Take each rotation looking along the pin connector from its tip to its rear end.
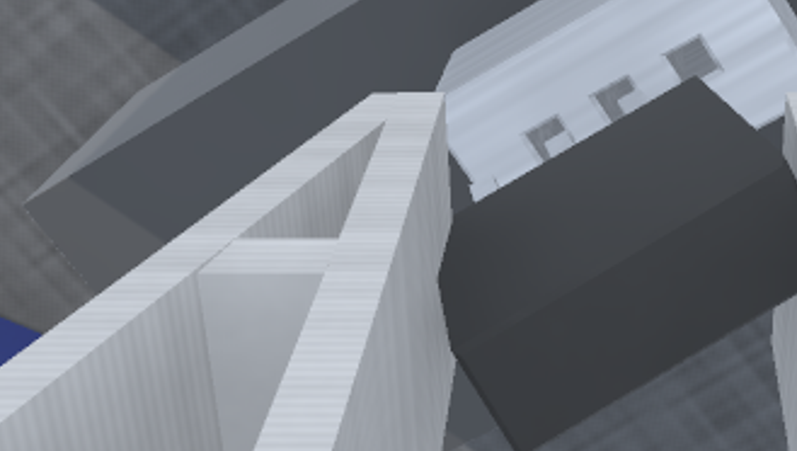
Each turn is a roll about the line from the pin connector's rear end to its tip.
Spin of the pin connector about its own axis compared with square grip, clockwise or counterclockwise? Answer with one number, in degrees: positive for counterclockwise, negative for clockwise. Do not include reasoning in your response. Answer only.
-28
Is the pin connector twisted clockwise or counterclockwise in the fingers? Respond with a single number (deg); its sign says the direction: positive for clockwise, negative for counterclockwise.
28
